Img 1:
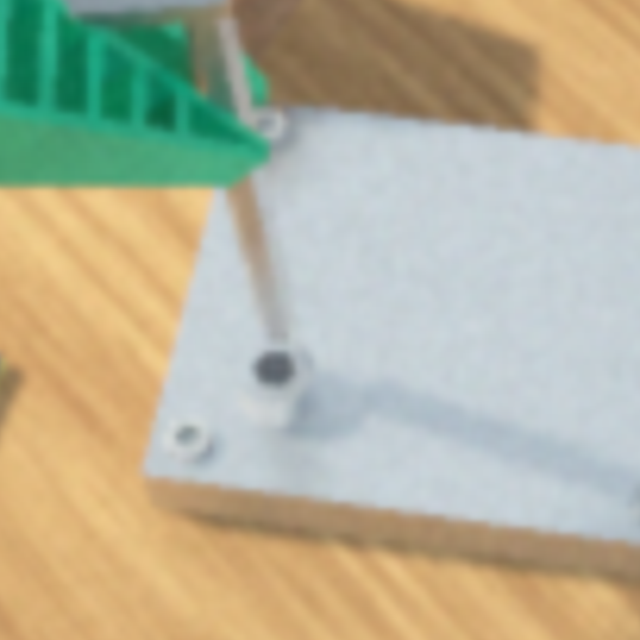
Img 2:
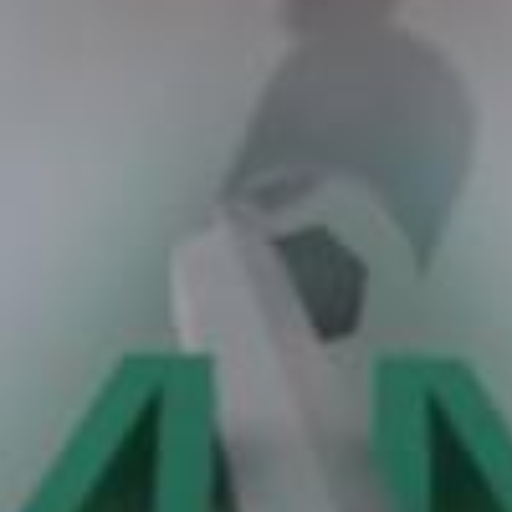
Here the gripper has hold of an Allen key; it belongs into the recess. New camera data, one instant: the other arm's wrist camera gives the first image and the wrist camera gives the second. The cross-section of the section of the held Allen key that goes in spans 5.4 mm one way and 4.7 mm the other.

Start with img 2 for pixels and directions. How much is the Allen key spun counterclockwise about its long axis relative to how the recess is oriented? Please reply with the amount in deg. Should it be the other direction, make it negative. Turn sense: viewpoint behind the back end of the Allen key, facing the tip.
12
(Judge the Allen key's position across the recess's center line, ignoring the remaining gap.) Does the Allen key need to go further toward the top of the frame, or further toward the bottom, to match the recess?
Further toward the bottom
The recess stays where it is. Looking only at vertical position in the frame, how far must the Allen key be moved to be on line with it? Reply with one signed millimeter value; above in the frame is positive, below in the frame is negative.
-1 mm
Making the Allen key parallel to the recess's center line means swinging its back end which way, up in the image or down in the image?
up
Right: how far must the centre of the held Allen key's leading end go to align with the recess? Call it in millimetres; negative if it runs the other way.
4
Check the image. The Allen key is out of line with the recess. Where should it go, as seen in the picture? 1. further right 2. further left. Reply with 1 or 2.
1
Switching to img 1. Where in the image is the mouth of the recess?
(274, 368)
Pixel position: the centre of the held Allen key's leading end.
(278, 326)
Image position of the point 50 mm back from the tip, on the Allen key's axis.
(230, 119)
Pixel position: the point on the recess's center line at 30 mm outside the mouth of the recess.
(254, 244)
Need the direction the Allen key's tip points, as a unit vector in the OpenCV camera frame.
[0.05, 0.42, 0.91]
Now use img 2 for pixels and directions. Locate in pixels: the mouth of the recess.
(306, 288)
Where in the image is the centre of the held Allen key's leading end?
(224, 276)
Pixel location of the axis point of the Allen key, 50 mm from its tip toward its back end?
(294, 486)
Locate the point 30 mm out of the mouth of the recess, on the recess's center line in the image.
(307, 372)
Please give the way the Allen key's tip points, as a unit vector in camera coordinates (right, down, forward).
[-0.04, -0.01, 1.00]
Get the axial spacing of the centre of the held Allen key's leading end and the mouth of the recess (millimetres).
5 mm
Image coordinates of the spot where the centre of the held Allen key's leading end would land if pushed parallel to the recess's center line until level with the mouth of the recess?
(226, 265)
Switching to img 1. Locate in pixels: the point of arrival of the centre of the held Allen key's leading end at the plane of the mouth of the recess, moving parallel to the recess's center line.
(281, 344)
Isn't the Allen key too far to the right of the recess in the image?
Yes
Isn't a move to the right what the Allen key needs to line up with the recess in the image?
No
